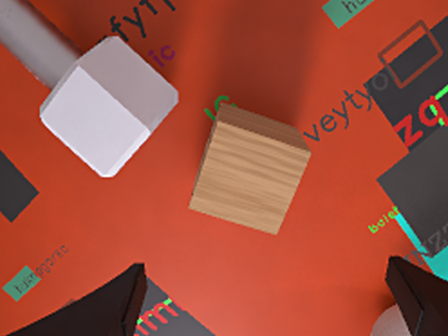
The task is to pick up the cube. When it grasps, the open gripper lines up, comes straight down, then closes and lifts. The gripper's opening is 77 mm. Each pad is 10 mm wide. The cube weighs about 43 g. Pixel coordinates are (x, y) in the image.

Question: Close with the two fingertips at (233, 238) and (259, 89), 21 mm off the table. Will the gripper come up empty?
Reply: No
